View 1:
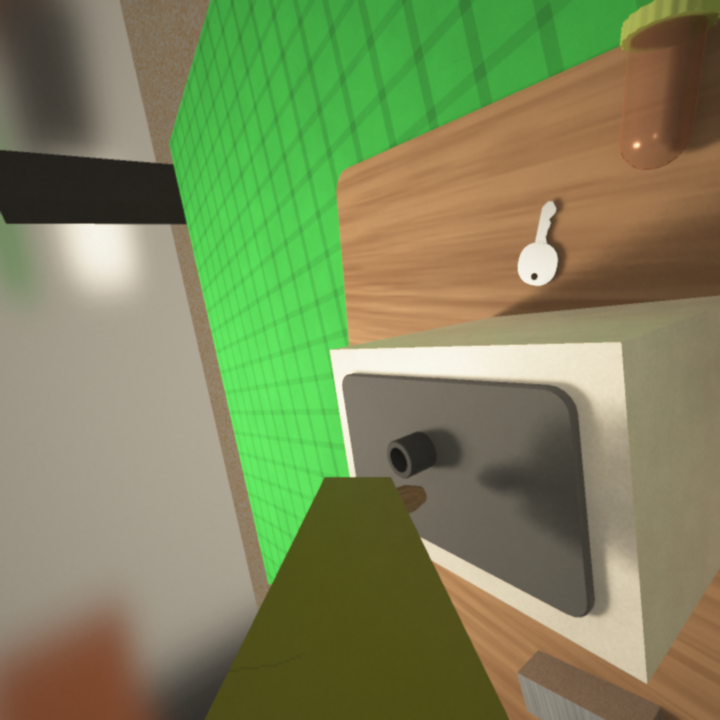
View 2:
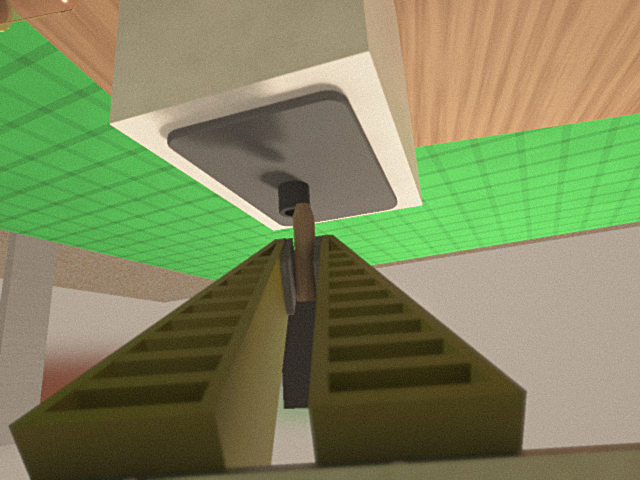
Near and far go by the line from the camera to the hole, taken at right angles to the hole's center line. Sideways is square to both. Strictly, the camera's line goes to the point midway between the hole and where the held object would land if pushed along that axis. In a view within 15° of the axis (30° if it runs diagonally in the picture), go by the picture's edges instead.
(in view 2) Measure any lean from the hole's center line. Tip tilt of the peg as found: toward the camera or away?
As found, the tip is tilted 9° toward the camera.
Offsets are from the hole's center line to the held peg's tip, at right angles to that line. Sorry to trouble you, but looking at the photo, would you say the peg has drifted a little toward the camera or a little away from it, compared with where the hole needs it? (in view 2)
toward
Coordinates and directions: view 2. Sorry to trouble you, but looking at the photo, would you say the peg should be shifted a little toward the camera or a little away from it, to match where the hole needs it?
away
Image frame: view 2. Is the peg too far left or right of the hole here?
right
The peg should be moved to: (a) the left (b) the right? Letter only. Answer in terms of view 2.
a
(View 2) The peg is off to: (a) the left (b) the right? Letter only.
b
